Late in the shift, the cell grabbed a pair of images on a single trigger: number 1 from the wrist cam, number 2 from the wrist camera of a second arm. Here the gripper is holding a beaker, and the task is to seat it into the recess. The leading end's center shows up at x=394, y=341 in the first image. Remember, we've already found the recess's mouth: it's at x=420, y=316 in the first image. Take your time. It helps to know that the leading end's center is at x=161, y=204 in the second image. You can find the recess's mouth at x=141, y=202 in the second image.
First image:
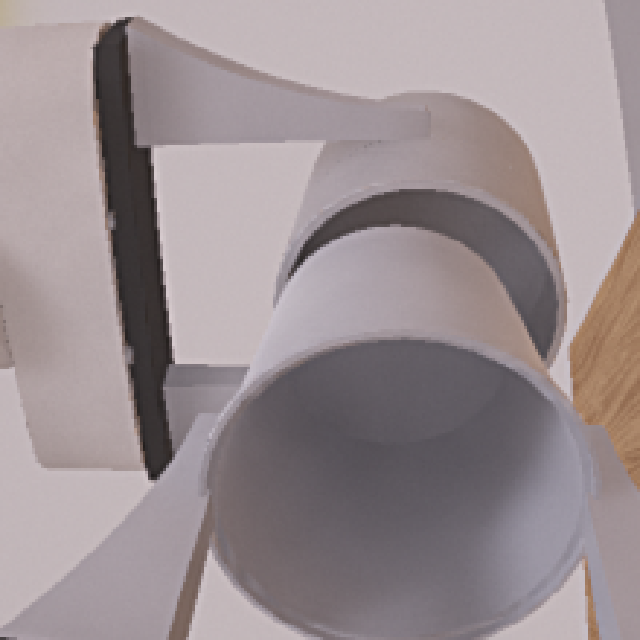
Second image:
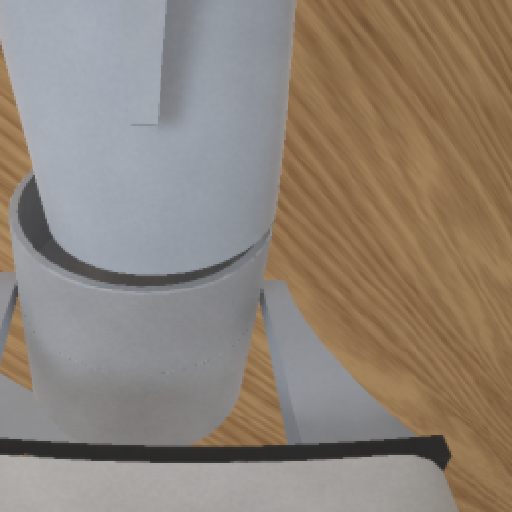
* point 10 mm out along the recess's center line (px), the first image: x=419, y=341
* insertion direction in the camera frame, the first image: [0.02, -0.48, 0.87]
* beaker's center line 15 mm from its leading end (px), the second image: x=156, y=143
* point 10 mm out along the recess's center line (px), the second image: x=142, y=165
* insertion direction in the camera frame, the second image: [-0.03, 0.82, 0.57]
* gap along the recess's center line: 3.2 mm
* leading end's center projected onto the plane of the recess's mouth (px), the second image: x=160, y=215
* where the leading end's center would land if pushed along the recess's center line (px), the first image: x=395, y=333

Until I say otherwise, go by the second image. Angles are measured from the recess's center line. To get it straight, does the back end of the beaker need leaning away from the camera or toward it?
Toward the camera

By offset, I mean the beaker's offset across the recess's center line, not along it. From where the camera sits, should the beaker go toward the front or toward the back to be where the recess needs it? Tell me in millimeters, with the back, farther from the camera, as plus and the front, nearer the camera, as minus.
+5.0 mm

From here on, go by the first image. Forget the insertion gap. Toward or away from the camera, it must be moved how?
Toward the camera

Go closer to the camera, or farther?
Closer.

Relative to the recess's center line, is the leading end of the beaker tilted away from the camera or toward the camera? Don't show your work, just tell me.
away

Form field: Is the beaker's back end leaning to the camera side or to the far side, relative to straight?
The back end leans 6° to the camera side.
